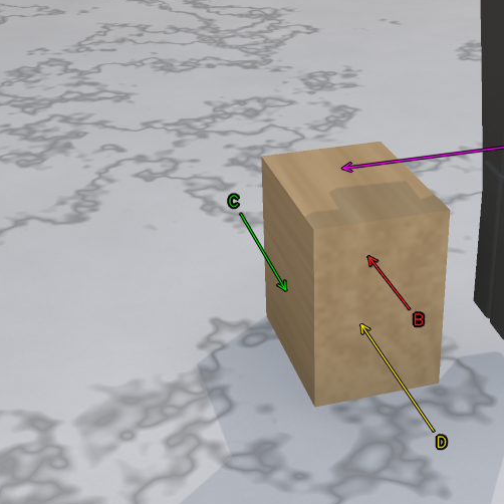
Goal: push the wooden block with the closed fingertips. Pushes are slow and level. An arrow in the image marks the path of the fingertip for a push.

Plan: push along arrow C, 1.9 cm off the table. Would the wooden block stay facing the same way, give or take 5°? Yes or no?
No
